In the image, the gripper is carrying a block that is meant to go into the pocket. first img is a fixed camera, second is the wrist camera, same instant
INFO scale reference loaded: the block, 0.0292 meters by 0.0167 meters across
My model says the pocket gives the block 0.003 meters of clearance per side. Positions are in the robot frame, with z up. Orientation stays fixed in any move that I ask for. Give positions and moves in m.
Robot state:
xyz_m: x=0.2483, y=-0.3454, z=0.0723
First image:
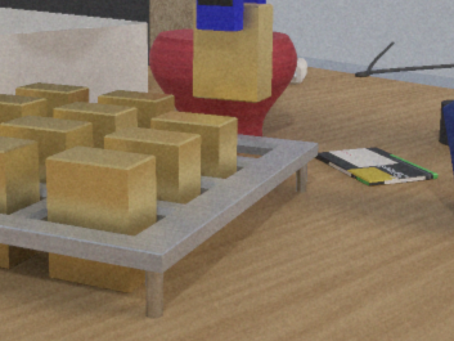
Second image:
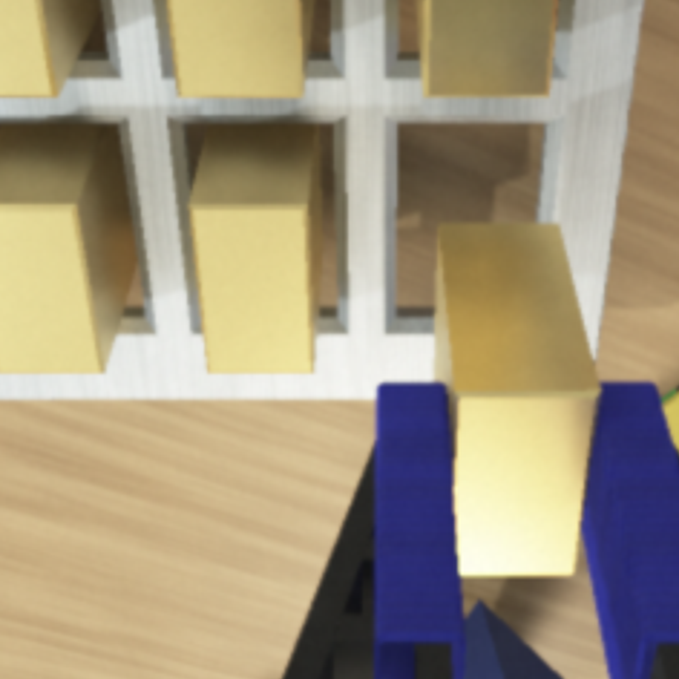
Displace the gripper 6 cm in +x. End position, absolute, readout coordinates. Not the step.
x=0.3083, y=-0.3454, z=0.0723
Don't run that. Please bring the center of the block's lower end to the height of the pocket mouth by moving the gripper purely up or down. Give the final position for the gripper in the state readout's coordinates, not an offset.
x=0.2483, y=-0.3454, z=0.0512
